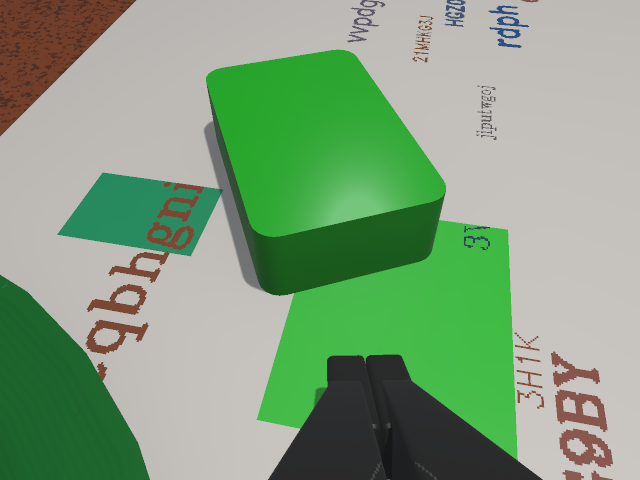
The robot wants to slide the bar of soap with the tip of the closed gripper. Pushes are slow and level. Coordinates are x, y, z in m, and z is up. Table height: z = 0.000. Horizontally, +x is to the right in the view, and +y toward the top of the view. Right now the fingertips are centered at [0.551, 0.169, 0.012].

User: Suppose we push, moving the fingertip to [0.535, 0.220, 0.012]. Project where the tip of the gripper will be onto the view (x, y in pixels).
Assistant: [294, 205]

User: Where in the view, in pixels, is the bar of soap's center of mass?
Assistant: [312, 156]

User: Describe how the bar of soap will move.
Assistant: It slides, and turns clockwise by about 15° (seen from above).
